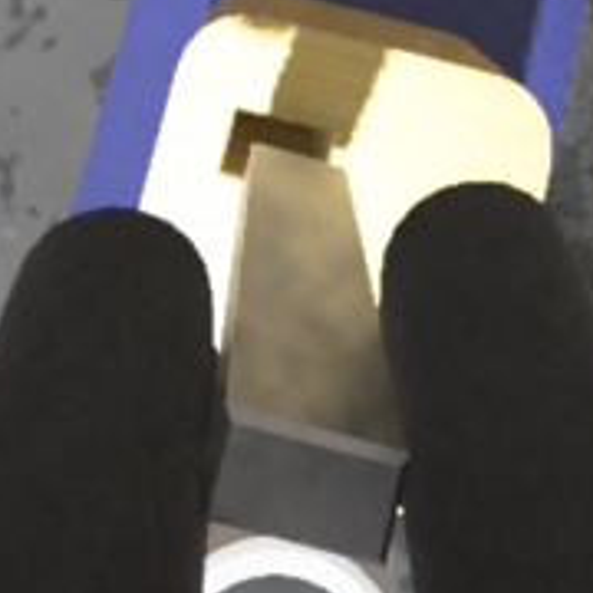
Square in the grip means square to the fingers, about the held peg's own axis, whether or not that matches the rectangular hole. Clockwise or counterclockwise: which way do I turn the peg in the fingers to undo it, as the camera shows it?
counterclockwise
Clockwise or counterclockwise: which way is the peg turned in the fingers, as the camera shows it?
clockwise
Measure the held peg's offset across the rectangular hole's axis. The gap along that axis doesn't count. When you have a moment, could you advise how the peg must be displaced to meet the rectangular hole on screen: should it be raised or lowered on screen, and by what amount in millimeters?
Raised, 1 mm
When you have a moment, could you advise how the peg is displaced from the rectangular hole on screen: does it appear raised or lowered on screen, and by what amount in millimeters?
Lowered, 1 mm
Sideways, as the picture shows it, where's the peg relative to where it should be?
Too far right
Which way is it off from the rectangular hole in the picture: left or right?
Right
